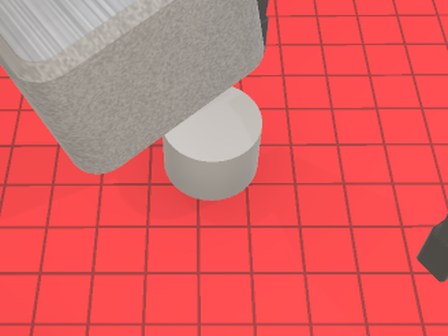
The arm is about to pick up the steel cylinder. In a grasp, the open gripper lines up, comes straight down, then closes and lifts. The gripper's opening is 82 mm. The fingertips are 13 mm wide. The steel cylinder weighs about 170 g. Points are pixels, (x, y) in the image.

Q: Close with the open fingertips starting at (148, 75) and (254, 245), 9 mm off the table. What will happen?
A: It's held firmly, and lifts cleanly.
